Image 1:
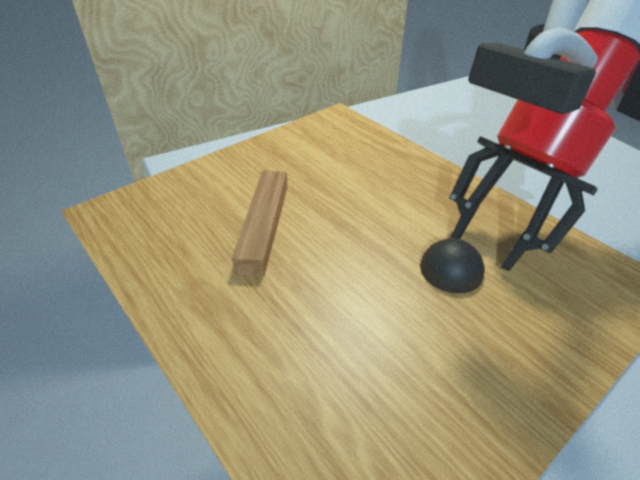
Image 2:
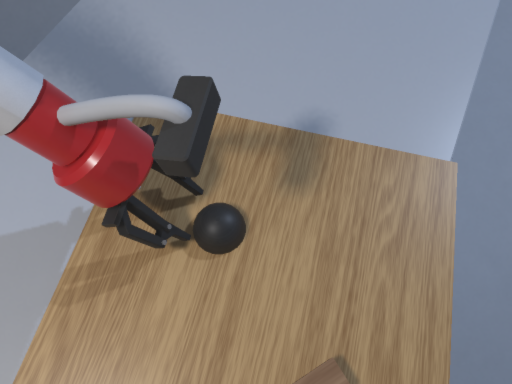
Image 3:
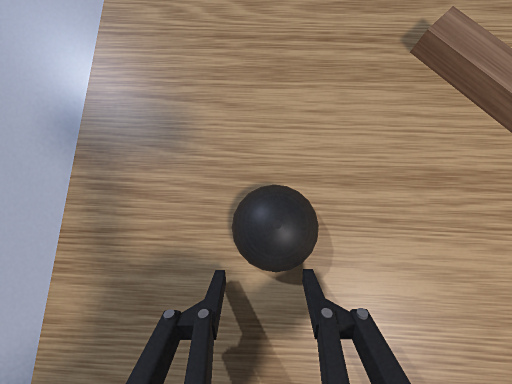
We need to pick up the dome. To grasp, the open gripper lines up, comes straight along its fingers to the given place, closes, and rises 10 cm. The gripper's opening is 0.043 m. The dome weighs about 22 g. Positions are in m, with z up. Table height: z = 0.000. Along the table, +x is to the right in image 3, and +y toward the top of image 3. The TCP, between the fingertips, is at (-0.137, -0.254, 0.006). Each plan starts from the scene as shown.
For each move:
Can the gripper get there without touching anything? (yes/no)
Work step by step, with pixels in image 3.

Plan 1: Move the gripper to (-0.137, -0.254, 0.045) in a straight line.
Path of the gripper's tip: (263, 276) to (264, 290)
Height above the table: 0.006 m to 0.045 m
Nothing is in the way.
Answer: yes

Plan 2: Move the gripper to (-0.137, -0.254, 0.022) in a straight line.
Path of the gripper's tip: (263, 276) to (264, 280)
Height above the table: 0.006 m to 0.022 m
Nothing is in the way.
Answer: yes
